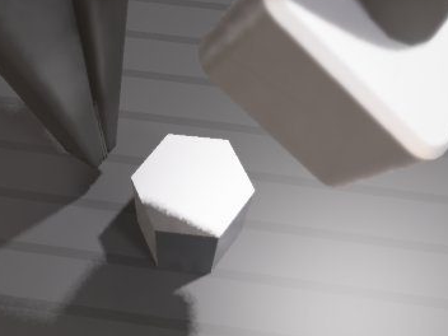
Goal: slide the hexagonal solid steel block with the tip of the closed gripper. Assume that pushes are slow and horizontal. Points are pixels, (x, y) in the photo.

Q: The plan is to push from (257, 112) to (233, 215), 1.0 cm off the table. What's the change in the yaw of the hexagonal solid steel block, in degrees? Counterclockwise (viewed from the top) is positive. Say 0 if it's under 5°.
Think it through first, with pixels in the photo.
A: In the photo, it goes mostly down.
The center of mass is at (190, 207). Projected to the push's height, it's at (189, 216).
The push's line passes right of the center of mass.
Pushing down, right of the center of mass, turns it clockwise.
Answer: -31
